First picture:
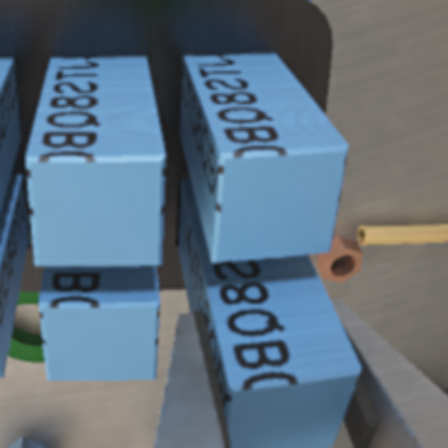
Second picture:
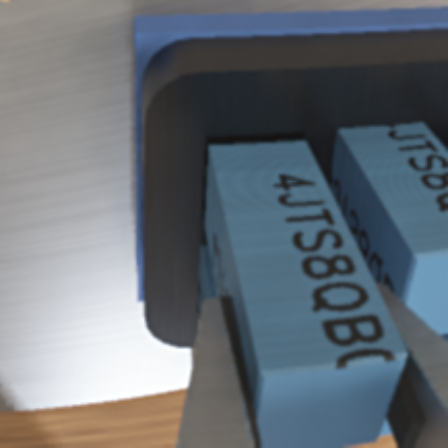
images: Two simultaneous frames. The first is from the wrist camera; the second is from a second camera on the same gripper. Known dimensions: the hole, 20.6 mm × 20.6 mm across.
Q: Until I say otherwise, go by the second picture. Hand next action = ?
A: It's lined up and straight, so guide it straight in.
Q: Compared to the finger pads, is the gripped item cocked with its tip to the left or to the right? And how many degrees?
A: right, 0.2°
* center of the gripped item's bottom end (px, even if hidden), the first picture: (222, 211)
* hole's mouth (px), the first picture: (221, 208)
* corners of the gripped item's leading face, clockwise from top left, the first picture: (184, 178), (265, 174), (258, 241), (180, 245)
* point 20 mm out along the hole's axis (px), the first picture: (237, 260)
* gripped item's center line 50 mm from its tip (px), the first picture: (272, 371)
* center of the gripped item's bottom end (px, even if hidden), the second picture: (254, 183)
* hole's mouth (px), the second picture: (252, 177)
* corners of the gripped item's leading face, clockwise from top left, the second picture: (211, 146), (301, 142), (293, 217), (207, 222)
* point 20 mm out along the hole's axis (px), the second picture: (270, 233)
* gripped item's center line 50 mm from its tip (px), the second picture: (308, 358)
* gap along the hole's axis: 1.9 mm
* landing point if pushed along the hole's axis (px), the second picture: (252, 178)
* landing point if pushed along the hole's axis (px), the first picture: (221, 207)
